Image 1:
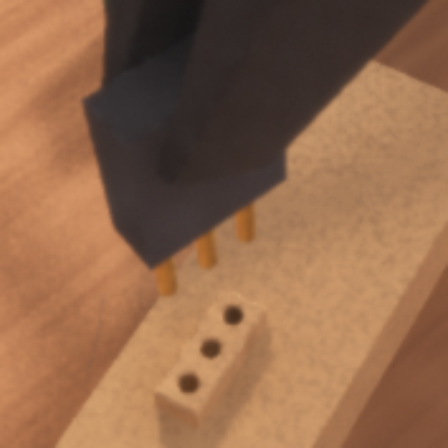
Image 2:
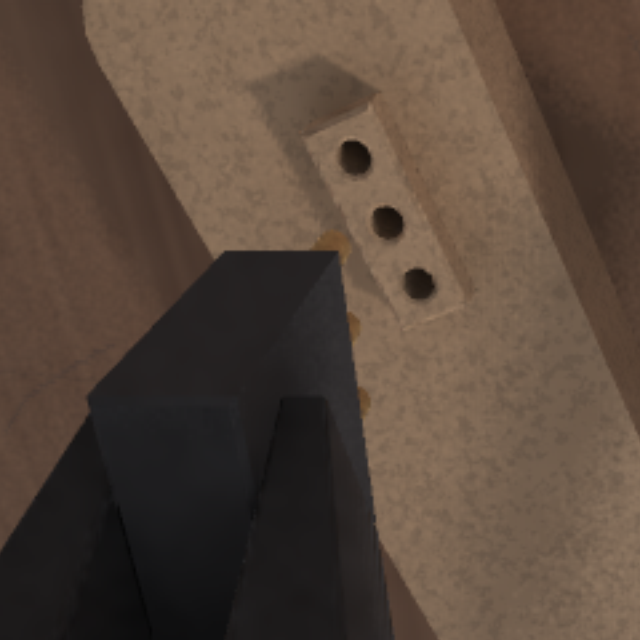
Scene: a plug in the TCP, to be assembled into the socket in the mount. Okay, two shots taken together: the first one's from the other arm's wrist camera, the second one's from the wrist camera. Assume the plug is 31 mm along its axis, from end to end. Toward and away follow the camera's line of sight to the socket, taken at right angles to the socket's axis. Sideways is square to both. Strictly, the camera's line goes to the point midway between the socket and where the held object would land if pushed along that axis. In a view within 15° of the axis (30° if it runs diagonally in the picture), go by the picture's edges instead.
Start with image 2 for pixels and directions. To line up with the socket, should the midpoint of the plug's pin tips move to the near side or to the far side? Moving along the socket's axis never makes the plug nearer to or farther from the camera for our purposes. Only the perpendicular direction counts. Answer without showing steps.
Near side

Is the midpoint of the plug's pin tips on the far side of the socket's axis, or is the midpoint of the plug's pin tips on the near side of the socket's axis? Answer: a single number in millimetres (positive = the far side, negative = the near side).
0.7

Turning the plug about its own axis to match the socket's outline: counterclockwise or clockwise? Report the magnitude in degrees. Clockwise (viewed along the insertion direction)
Counterclockwise, 22 degrees

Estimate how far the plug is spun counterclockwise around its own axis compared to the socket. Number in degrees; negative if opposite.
-22
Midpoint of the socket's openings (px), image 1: (210, 348)
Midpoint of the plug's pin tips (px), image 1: (207, 261)
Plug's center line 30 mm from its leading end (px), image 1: (186, 76)
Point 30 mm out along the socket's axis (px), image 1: (193, 211)
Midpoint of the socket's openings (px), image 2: (386, 224)
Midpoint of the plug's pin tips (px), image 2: (345, 325)
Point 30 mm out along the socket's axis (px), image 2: (289, 376)
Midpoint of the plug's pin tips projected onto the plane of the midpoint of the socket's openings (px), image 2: (395, 241)
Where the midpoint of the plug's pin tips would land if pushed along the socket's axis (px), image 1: (217, 339)

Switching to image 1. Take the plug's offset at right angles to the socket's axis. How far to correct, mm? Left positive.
0.9 mm
